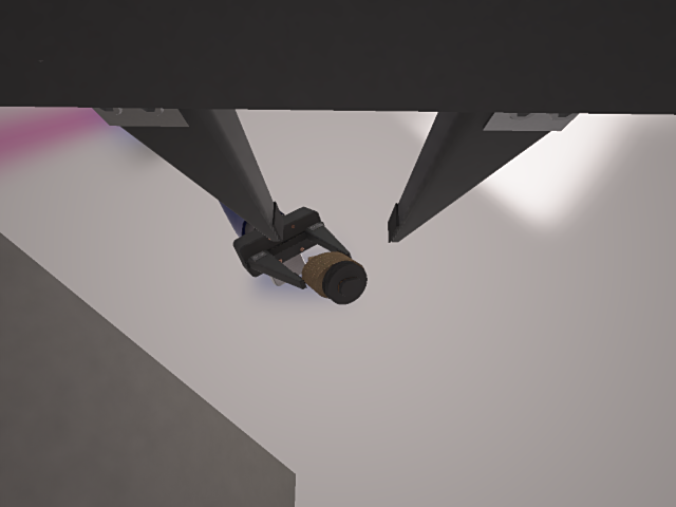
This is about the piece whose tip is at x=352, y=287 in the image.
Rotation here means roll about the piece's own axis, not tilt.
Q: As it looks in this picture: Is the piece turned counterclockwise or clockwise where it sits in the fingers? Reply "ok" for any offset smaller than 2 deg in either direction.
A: Clockwise

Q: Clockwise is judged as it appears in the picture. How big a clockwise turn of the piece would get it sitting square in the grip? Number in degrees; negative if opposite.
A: -18

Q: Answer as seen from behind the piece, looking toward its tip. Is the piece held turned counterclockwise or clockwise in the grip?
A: Counterclockwise
